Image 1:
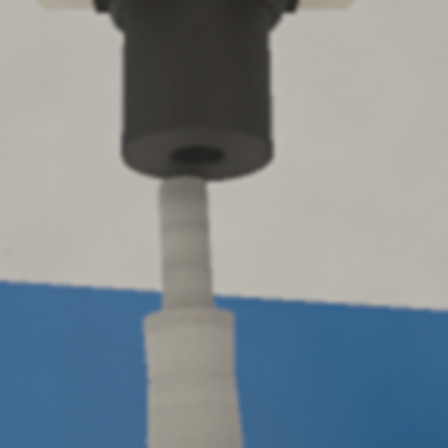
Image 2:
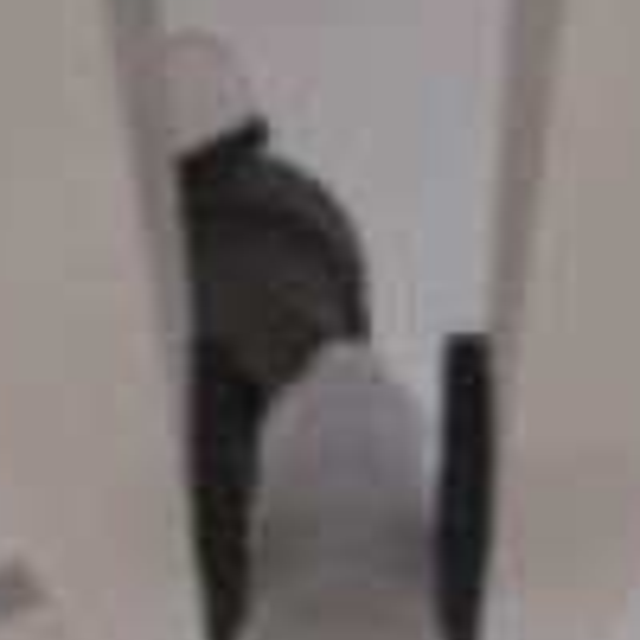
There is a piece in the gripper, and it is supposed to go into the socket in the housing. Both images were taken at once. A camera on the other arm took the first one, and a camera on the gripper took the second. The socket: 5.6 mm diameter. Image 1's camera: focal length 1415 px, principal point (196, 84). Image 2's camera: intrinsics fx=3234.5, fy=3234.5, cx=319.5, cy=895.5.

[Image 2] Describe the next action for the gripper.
Swing the piece's tail end 2° away from the viewer, pivoting on its tip. Move the piece 8 mm to the left and 2 mm away from the viewer. Then slide it straight in.
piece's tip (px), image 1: (182, 185)
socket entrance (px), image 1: (197, 156)
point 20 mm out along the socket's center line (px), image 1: (199, 351)
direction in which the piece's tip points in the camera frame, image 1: [-0.05, -0.92, 0.40]
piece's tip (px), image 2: (346, 384)
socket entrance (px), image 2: (217, 409)
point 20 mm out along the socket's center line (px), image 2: (206, 517)
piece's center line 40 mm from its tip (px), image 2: (342, 589)
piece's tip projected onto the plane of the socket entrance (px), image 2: (346, 383)
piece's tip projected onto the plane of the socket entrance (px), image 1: (182, 182)
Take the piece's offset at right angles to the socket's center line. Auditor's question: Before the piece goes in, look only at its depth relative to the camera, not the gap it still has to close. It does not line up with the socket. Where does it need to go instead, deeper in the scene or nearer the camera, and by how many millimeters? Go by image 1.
Nearer the camera, 8 mm
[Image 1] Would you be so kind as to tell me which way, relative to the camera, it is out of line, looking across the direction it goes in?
Away from the camera
